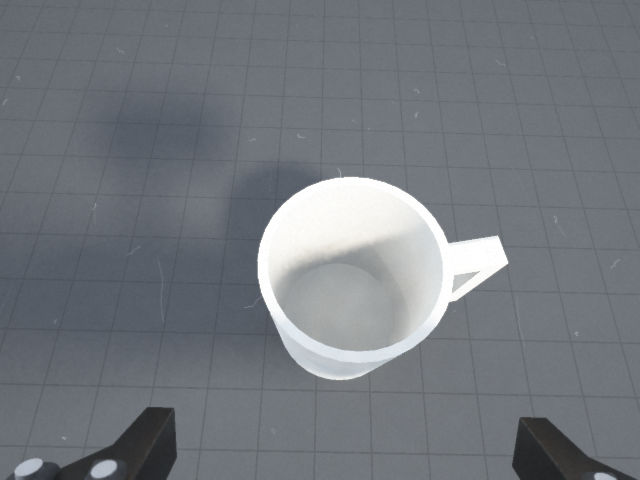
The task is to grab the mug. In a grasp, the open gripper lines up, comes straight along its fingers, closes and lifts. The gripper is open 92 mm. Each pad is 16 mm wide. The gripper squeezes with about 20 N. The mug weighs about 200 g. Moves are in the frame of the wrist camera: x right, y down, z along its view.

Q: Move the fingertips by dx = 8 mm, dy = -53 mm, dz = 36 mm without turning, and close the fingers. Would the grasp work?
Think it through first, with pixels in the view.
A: Open fingertips: [234, 238] and [485, 246]
Their height above the table: 93 mm
Way in: clear.
The fingers overlap it by 6 mm from their tips.
Width at the pads: 67 mm
Once gripped, the pads press on it head-on.
Weight: about 200 g
Center of mass: [357, 296]
The pads can hold that.
Answer: Yes
